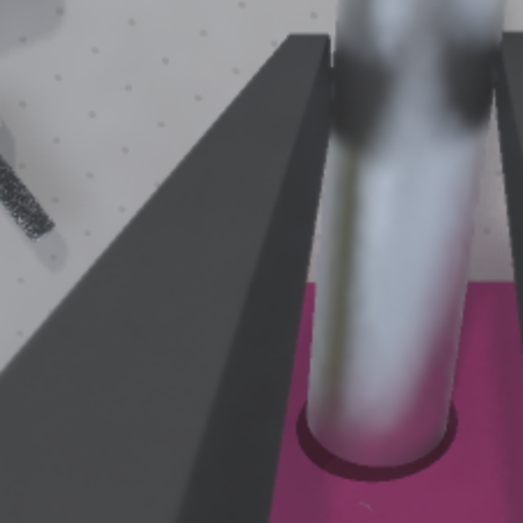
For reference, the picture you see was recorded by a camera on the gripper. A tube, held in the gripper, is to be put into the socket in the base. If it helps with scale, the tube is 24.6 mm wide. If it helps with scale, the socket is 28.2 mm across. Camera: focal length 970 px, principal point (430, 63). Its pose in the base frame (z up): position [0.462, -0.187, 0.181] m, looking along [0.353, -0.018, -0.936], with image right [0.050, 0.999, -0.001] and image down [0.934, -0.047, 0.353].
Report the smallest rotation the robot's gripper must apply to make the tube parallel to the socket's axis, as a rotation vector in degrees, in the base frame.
[0, 0, 7]

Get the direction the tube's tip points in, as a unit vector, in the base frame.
[0.99, -0.16, -0.01]

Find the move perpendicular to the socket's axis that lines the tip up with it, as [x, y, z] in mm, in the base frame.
[0.0, 0.0, 0.0]

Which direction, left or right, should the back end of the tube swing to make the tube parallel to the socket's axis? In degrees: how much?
left, 7 degrees

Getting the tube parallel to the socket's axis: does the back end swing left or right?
left

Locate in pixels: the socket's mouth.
(377, 421)

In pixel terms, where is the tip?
(377, 413)

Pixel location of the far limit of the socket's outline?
(375, 369)

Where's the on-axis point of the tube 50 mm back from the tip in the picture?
(405, 157)

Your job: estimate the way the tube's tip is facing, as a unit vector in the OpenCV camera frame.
[-0.11, 0.93, 0.36]

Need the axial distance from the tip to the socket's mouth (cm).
0.16 cm

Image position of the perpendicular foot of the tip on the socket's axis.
(377, 414)

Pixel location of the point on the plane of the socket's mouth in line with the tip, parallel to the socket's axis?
(377, 421)

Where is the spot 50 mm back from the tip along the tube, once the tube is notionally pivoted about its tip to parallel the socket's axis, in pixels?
(368, 155)
